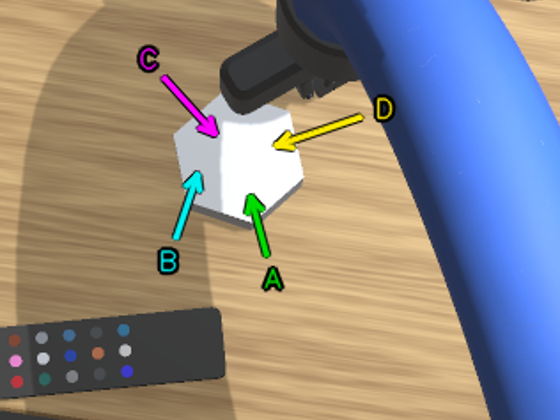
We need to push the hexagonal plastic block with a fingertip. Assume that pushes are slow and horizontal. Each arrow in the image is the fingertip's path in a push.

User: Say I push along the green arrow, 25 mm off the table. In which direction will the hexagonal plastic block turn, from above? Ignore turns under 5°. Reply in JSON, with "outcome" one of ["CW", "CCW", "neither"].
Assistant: {"outcome": "neither"}
